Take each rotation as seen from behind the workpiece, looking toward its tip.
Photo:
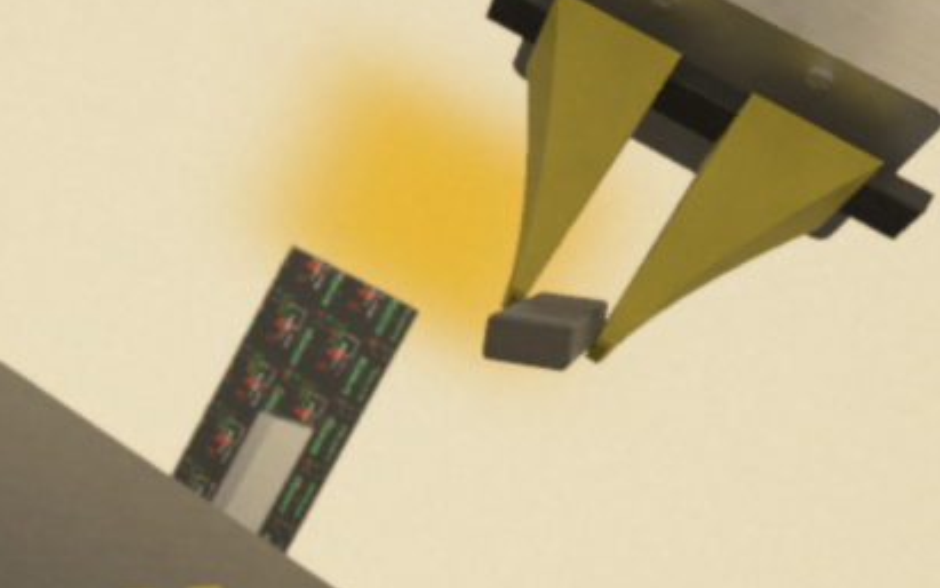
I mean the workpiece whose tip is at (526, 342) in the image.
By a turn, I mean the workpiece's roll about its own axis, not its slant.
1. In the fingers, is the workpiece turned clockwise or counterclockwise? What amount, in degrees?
clockwise, 23 degrees
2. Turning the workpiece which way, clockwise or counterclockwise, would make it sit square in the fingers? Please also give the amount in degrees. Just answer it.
counterclockwise, 23 degrees
